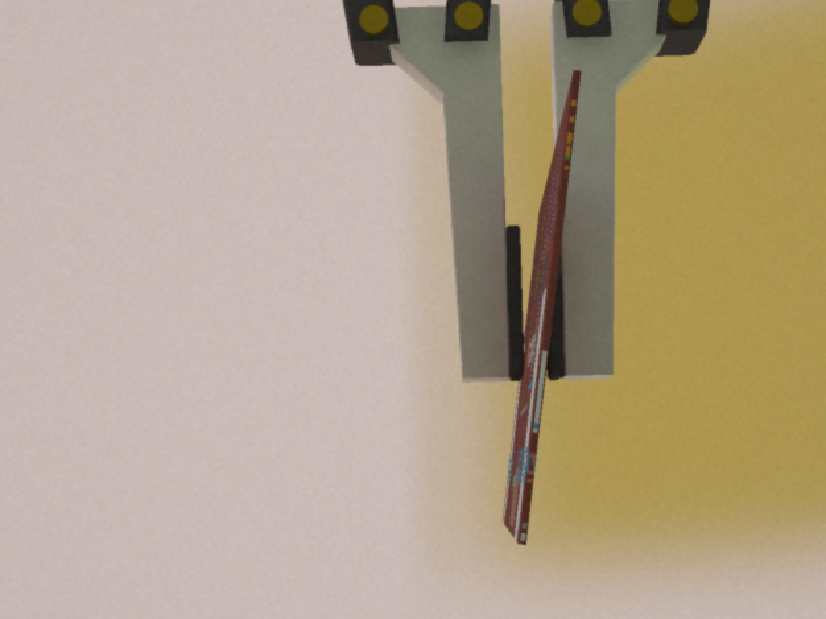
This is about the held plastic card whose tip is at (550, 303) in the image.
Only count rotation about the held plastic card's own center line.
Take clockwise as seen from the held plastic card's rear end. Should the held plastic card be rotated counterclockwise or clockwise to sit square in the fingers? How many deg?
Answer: Clockwise, 8 deg
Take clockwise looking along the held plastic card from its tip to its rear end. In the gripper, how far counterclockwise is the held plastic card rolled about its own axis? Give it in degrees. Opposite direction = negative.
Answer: -8
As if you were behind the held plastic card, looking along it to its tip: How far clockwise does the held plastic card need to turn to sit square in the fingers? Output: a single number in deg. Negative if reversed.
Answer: 8
